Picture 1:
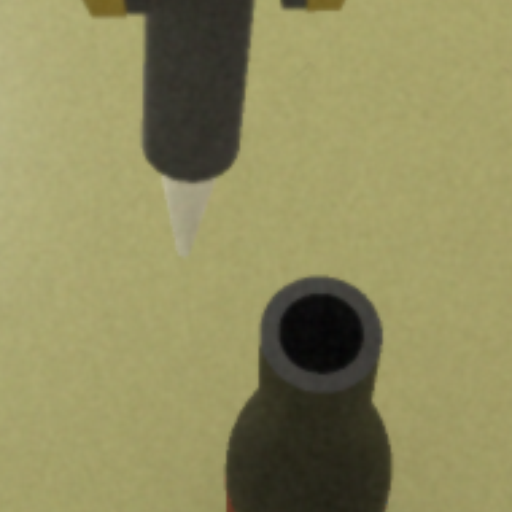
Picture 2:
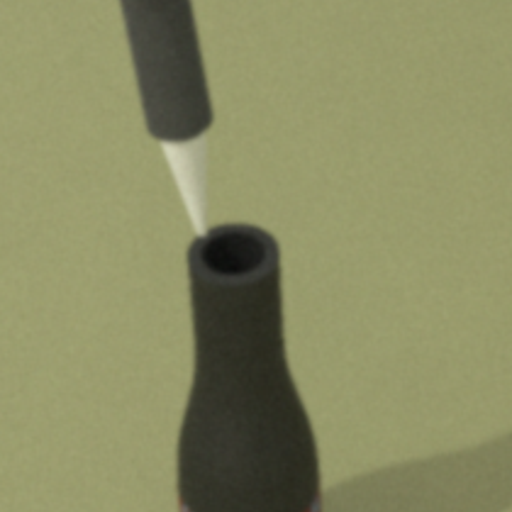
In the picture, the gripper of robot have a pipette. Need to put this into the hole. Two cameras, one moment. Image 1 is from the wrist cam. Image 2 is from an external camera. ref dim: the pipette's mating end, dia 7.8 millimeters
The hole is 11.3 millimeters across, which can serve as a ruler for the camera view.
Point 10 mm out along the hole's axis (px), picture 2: (230, 210)
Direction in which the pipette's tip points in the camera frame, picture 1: [-0.05, 0.68, 0.73]
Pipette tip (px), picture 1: (183, 251)
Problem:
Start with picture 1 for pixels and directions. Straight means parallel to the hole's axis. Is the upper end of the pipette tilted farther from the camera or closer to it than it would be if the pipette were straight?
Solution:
farther
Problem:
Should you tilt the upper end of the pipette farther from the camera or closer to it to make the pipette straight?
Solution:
closer
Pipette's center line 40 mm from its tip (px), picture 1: (197, 39)
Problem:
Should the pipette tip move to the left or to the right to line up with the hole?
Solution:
Right
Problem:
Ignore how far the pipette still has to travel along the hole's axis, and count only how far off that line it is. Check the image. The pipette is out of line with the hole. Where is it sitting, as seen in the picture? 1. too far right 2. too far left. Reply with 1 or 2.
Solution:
2
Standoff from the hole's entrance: 20.2 mm
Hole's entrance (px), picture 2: (233, 253)
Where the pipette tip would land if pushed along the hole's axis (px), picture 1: (189, 318)
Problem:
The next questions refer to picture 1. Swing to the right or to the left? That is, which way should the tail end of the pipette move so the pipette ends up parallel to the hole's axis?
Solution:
Left
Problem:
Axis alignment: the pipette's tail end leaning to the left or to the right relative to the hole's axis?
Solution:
Right
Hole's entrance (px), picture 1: (321, 332)
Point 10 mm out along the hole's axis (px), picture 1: (324, 301)
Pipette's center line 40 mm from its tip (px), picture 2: (161, 29)
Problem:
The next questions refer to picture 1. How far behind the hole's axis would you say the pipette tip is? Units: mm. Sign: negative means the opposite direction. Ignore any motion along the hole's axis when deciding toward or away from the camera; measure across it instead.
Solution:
1.8
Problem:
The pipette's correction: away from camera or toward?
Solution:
Toward the camera.
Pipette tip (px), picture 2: (202, 232)
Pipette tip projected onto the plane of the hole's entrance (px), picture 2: (209, 322)
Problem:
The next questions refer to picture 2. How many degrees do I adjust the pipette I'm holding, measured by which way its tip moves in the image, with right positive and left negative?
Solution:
-6°
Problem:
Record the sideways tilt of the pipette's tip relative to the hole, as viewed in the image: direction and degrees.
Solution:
Right, 6°
